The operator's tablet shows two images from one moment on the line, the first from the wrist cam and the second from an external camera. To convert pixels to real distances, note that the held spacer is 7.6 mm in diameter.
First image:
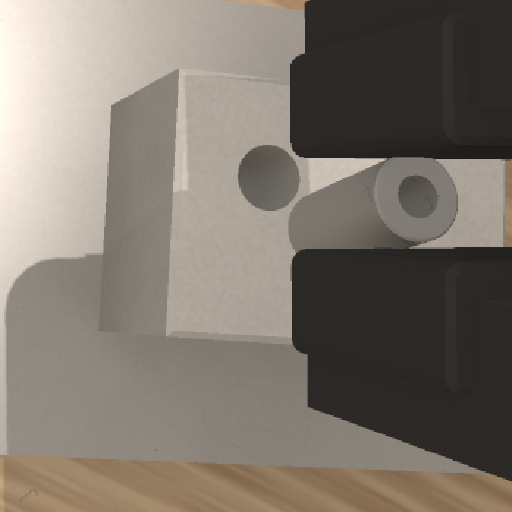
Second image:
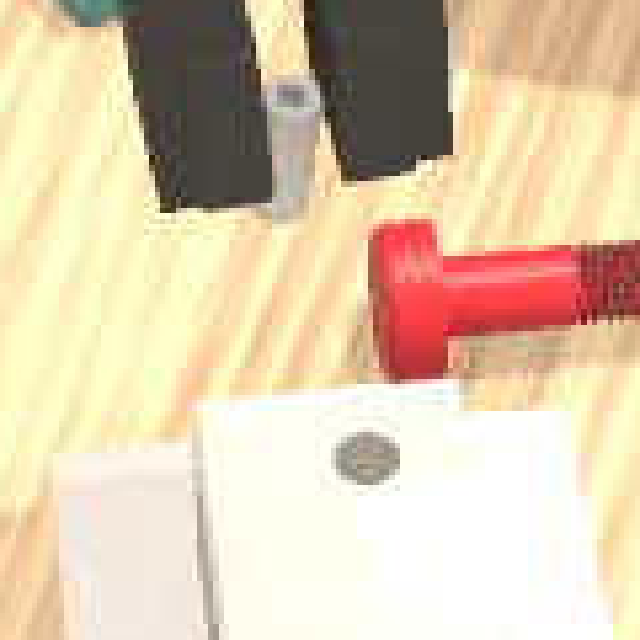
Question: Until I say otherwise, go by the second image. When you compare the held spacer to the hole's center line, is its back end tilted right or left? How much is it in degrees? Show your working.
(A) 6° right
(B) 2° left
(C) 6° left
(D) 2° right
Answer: Tip at (277, 201)
10 mm back along its center line: (286, 140)
If it were straight, that would be at (276, 142)
The difference has a component of 9.2 px right
At about 8.62 px/mm, that's 9.2 / 8.62 = 1.1 mm
Its back end leans asin(1.1 / 10) = 6° that way, so its tip points left
=> A

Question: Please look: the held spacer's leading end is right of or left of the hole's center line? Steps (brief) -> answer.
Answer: Tip at (277, 201), hole at (367, 458)
Gap along the axis ≈ 37.2 mm
Pushed straight in, it lands at (280, 403)
Its miss has a component of 86.5 px left
Scale that way ≈ 7.88 px/mm
Offset = 86.5 / 7.88 = 11.0 mm
=> Left

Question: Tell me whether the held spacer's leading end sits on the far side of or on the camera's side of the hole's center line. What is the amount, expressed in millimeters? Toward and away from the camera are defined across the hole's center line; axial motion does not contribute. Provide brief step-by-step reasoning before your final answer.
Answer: The second image: tip at (277, 201), hole at (367, 458)
The first image: tip at (324, 230), hole at (269, 177)
Let g be the gap along the axis, d the offset away from the second image's camera, and s the offset to the right in the second image
s ≈ -11.0 mm
In the second image it looks 30.2 mm out along the axis: 0.63 g + 0.78 d + 0.02 s = 30.2
In the first image it looks 3.9 mm out along the axis: 0.42 g - 0.83 d + 0.38 s = 3.9
Solving: g = 37.1 mm, d = 9.0 mm
=> Far side, 9.0 mm
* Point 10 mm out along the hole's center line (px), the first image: (303, 169)
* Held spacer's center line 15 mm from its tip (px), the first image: (404, 201)
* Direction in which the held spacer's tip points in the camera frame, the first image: [-0.22, 0.22, 0.95]
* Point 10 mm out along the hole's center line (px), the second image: (368, 407)
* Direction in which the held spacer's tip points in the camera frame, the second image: [-0.12, 0.63, 0.76]
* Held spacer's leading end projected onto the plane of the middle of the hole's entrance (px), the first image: (190, 247)
